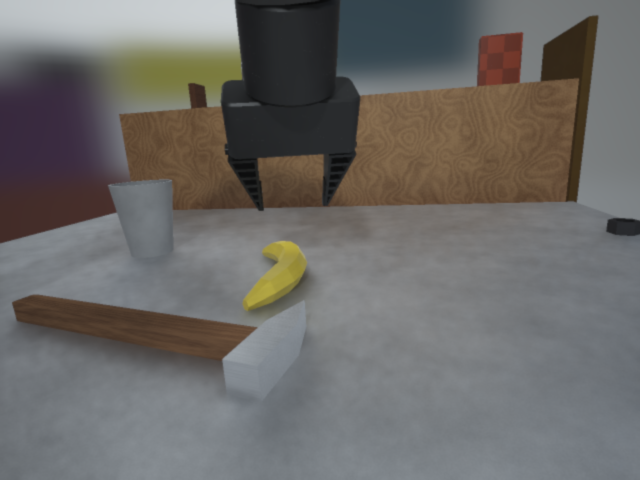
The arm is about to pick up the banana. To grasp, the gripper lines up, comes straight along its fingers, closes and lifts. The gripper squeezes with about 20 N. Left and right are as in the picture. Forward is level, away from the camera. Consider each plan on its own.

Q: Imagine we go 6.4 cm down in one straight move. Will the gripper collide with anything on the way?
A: No.

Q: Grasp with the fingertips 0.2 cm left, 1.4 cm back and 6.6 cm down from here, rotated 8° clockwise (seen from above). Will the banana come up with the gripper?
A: Yes

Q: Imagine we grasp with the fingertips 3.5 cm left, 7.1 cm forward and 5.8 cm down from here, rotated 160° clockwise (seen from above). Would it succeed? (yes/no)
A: no

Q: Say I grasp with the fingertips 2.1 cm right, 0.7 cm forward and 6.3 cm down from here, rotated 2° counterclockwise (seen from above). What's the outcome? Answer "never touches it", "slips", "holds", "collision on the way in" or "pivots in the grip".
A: collision on the way in

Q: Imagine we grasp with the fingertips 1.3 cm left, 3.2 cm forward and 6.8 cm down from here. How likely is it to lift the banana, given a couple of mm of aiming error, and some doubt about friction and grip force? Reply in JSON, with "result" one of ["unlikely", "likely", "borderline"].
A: {"result": "likely"}

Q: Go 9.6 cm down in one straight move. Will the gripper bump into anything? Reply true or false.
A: true

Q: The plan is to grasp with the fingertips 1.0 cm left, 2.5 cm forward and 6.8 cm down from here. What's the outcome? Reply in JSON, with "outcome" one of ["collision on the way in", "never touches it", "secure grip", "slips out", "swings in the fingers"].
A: {"outcome": "secure grip"}
